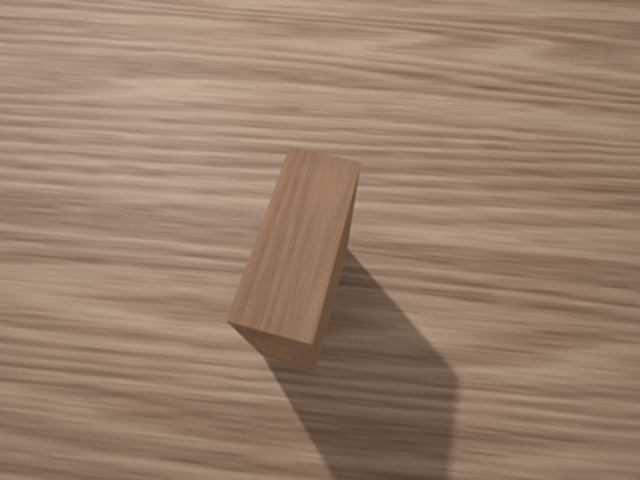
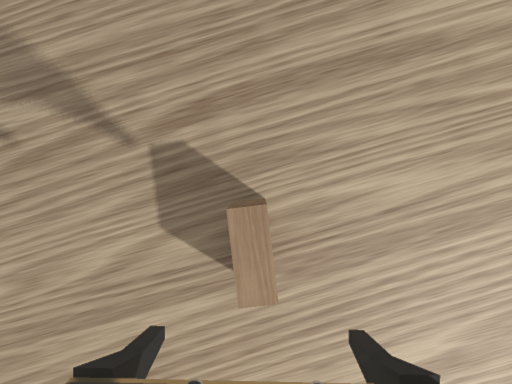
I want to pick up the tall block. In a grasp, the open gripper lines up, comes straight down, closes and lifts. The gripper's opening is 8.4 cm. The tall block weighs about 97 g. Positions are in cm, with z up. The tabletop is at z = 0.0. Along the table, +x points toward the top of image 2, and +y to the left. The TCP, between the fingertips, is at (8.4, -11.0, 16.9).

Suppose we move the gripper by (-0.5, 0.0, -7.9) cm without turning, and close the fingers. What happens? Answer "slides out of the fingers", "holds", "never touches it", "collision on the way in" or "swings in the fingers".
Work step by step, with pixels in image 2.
Open fingertips: (194, 290) and (319, 292)
Their height above the table: 9.0 cm
Way in: clear.
Between the pads: nothing. They close 0.7 cm short of it.
Answer: never touches it
